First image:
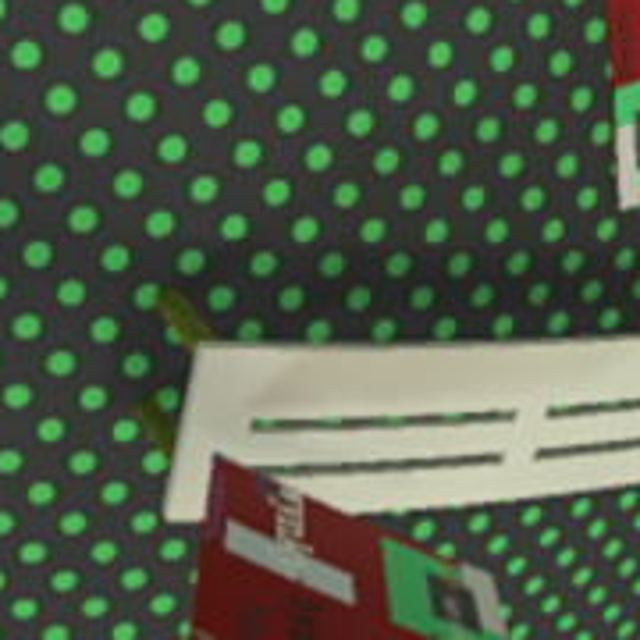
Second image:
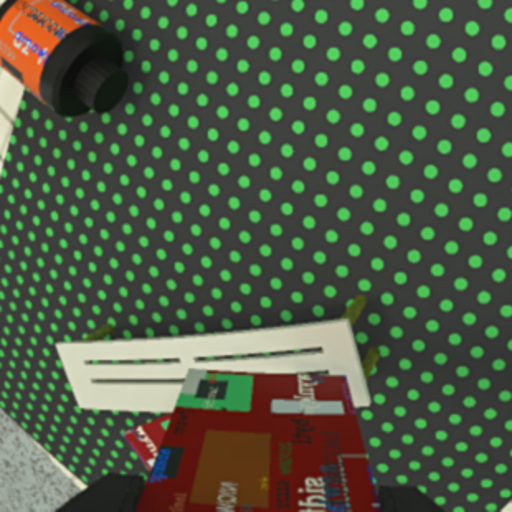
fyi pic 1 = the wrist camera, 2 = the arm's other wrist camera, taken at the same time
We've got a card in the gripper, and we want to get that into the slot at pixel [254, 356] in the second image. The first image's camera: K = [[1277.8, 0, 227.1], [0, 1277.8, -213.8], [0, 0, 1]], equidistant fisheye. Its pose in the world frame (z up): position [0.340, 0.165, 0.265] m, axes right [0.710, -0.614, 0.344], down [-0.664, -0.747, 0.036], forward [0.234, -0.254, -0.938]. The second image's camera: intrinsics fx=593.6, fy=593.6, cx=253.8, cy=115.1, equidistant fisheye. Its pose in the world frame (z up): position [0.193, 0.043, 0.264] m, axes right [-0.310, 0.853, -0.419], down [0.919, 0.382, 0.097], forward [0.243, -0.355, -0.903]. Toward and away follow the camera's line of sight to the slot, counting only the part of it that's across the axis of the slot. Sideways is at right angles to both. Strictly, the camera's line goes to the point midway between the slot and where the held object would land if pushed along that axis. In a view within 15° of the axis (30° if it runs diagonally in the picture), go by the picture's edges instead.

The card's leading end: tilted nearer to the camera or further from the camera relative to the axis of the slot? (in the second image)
Further
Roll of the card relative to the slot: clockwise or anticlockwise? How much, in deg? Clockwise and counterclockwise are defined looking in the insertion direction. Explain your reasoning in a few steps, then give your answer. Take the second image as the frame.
Across its leading end, its midline runs from (192, 369) to (341, 375)
Matched to the slot, that would run from (196, 389) to (339, 354)
So it's rolled about 18° clockwise
Answer: 18 degrees clockwise
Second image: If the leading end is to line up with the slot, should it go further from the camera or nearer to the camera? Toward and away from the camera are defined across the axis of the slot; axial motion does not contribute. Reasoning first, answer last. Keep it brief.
The second image: leading end at (267, 373), slot at (254, 356)
The first image: leading end at (355, 518), slot at (380, 467)
Let g be the gap along the axis, d the offset away from the second image's camera, and s the offset to the right in the second image
s ≈ 7.7 mm
In the second image it looks 1.5 mm out along the axis: 0.61 g + 0.79 d - 0.02 s = 1.5
In the first image it looks -9.1 mm across the axis (right is positive): 0.98 d + 0.18 s = -9.1
Solving: g = 16.6 mm, d = -10.7 mm
Answer: Further
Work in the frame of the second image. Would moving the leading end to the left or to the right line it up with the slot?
Left
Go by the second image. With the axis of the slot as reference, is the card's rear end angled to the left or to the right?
Right
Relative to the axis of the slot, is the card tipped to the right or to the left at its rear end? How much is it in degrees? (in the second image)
14 degrees right
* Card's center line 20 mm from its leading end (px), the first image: (360, 580)
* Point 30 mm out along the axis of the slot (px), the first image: (461, 551)
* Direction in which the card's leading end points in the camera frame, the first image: [0.05, 0.05, 1.00]
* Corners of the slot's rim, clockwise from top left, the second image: (193, 357), (321, 347), (323, 353), (195, 363)
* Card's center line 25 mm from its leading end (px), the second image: (265, 406)
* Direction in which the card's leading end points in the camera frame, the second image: [0.04, 0.01, 1.00]
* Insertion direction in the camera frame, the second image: [0.42, -0.10, 0.90]
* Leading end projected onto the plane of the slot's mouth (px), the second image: (285, 353)
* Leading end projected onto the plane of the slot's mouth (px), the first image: (315, 472)
